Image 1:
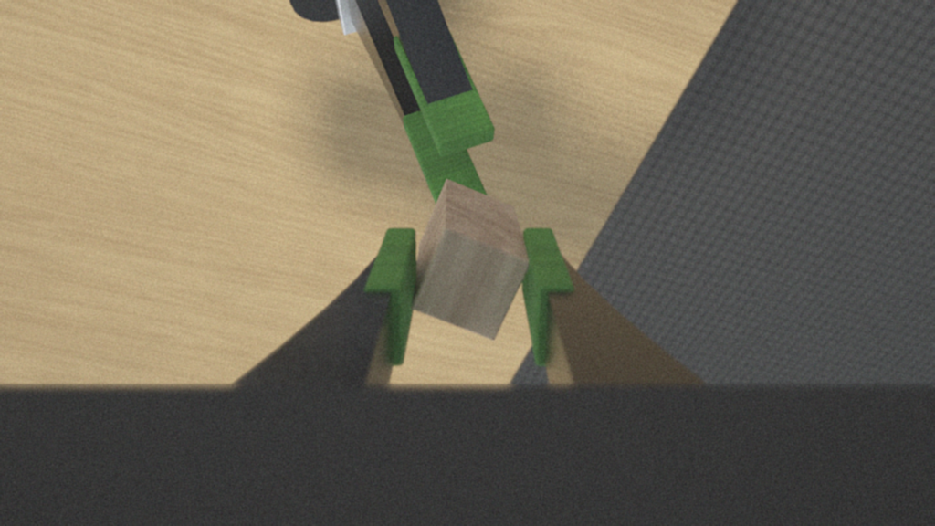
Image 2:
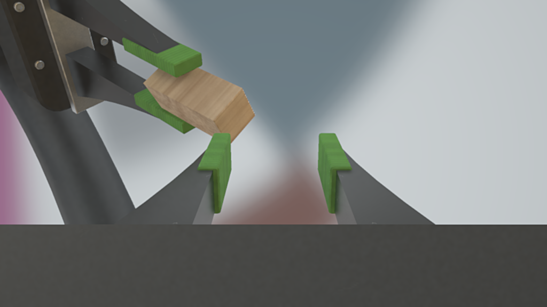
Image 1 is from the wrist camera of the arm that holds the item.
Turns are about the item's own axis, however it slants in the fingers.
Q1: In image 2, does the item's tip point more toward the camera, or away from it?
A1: toward
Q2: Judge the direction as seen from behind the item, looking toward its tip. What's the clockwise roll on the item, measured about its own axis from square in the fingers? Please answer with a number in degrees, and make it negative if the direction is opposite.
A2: 23
